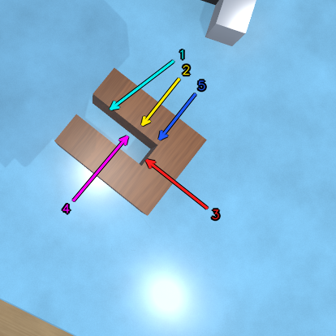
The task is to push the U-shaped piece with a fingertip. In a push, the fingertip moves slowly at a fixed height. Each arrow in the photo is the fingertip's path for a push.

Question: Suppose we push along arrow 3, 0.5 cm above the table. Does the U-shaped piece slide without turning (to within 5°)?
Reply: Yes

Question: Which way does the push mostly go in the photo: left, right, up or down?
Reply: left
